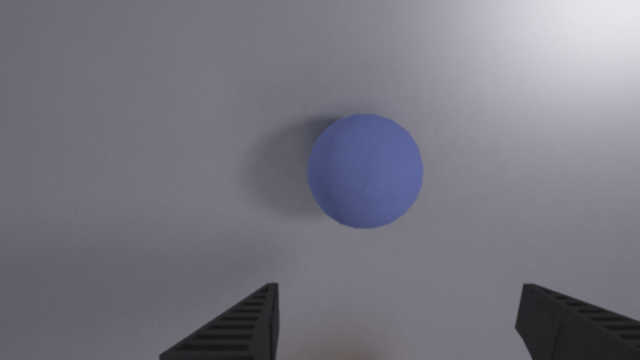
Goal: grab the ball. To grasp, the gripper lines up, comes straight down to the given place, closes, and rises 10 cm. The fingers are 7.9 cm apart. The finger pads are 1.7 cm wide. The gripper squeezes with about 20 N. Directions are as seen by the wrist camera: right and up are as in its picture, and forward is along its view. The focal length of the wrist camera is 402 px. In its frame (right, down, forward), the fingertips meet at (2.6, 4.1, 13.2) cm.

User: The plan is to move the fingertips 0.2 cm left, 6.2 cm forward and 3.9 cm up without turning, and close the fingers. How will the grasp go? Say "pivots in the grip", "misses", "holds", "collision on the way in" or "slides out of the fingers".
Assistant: holds

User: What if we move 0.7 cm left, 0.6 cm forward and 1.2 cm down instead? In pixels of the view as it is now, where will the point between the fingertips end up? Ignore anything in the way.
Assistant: (375, 334)

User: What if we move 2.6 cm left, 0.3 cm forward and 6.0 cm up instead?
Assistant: (320, 125)
